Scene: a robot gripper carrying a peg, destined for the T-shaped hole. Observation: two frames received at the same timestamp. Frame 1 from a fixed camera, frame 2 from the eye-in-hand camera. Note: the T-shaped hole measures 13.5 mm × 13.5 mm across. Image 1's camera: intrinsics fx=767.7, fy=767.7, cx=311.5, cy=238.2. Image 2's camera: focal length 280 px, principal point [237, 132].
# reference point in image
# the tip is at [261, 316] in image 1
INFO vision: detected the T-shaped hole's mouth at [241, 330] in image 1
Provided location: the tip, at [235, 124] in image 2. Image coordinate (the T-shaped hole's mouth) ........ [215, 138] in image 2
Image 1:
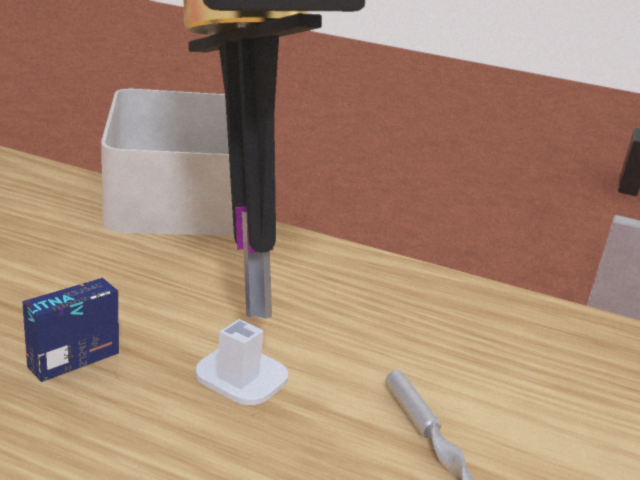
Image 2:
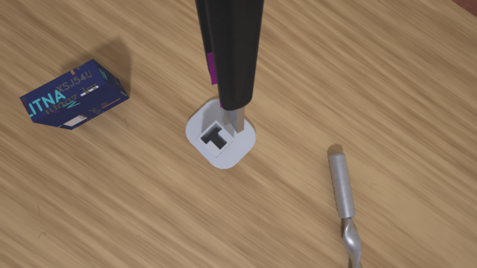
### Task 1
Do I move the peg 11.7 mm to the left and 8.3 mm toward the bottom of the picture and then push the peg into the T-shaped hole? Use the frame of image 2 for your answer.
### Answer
Not yet. Swing the peg's tail end 3 deg to the right and 19 deg toward the bottom of the picture, pivoting on its tip. Turn it 14 deg anticlockwise, as seen from its tail end. Then make that move, and slide it straight in.
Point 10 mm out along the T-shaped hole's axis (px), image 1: [242, 314]
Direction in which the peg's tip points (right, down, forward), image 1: [0.03, 0.99, 0.15]
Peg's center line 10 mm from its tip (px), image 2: [235, 116]
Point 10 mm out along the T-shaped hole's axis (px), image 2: [215, 136]
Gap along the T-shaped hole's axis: 3.0 mm
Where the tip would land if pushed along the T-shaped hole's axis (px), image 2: [235, 124]
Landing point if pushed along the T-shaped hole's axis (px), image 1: [261, 321]
